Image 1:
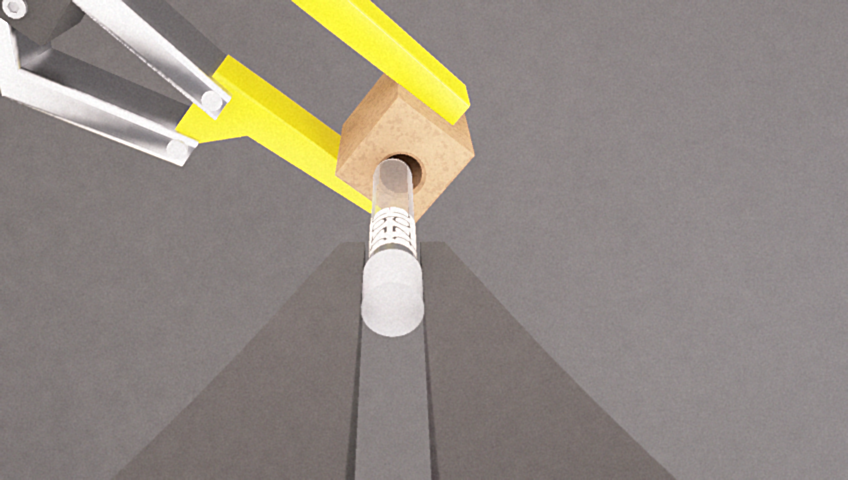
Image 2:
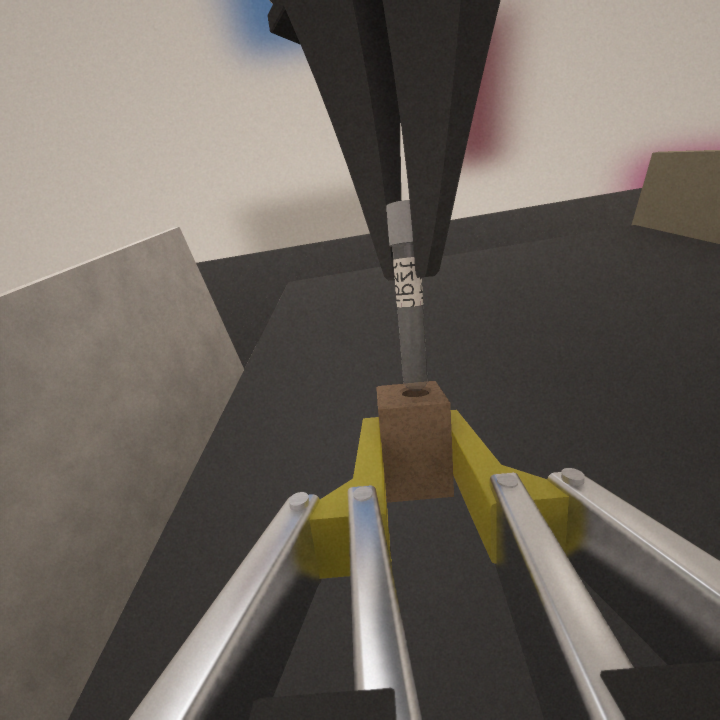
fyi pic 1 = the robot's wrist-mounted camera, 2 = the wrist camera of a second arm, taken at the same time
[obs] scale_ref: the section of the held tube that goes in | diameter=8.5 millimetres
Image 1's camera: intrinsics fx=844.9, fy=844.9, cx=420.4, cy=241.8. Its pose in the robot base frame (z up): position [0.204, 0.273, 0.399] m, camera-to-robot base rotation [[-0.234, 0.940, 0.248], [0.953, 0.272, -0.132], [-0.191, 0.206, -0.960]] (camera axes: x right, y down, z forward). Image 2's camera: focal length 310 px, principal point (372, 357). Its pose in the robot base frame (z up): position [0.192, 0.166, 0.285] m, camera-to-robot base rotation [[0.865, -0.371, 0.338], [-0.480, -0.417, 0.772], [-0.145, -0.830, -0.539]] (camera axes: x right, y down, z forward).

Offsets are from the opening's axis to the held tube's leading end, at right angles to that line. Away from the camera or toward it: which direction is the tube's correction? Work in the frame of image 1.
Away from the camera.
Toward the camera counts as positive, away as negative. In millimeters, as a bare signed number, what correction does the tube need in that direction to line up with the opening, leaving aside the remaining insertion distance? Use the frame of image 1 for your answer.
-1.5
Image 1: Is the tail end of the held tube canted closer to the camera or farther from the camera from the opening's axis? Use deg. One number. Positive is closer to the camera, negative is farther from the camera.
0
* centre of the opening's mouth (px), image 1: (401, 175)
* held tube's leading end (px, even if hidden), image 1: (392, 170)
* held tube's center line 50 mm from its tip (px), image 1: (392, 279)
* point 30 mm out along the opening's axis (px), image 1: (402, 233)
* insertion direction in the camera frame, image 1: [-0.03, -0.45, 0.89]
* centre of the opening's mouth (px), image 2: (415, 391)
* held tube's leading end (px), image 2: (416, 390)
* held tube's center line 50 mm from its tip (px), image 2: (405, 239)
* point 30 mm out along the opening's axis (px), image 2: (409, 307)
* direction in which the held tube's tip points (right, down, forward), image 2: [0.10, 0.97, 0.24]
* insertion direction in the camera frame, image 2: [0.10, 0.97, 0.23]
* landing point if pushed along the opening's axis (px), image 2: (416, 393)
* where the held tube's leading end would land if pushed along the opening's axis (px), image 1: (392, 168)
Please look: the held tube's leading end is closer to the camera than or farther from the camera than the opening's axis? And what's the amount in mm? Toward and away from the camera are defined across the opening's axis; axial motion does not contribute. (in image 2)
closer, 2.4 mm
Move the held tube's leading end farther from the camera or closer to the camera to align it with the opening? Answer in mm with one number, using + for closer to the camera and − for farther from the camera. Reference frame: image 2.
-2.4
